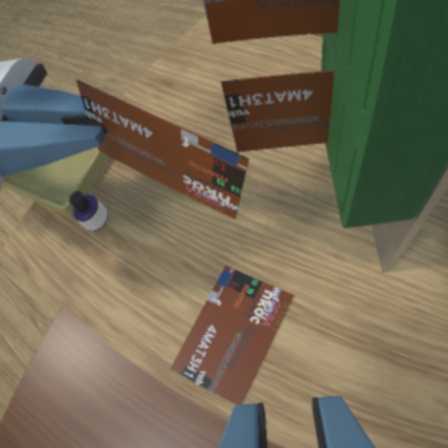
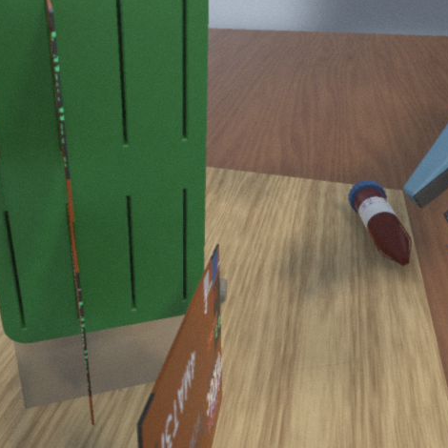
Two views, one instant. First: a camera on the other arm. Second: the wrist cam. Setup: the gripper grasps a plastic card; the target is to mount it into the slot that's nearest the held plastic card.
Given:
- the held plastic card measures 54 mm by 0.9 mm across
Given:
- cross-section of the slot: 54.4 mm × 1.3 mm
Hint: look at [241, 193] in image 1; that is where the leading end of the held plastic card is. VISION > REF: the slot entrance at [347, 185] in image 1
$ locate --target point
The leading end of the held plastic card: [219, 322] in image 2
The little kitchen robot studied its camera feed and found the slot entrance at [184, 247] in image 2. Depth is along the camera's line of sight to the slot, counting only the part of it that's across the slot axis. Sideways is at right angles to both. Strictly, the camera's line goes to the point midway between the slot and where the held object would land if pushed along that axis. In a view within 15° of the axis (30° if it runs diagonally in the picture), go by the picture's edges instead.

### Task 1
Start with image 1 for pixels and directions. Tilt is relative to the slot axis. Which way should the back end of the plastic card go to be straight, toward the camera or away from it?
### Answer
Toward the camera, by 2°.

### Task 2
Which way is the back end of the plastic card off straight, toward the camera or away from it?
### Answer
Away from the camera, by 2°.
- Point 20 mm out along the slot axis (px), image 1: [302, 190]
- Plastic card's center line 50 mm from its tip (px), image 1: [145, 147]
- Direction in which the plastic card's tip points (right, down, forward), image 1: [0.91, 0.42, 0.00]
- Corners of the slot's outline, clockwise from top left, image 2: [183, 192], [186, 191], [186, 298], [183, 299]
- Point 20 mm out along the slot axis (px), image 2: [199, 276]
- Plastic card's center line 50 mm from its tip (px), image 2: [189, 425]
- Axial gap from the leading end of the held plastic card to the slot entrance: 46.8 mm
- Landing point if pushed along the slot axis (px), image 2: [182, 246]
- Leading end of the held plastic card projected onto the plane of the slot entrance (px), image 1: [347, 182]
